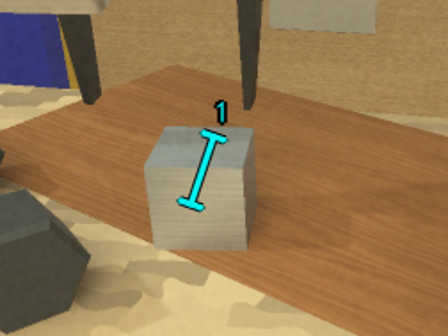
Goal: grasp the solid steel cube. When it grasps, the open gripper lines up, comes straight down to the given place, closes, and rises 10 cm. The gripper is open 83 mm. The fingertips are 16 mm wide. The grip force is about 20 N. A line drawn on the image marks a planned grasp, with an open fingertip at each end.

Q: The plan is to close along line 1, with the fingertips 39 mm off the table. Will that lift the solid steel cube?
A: Yes
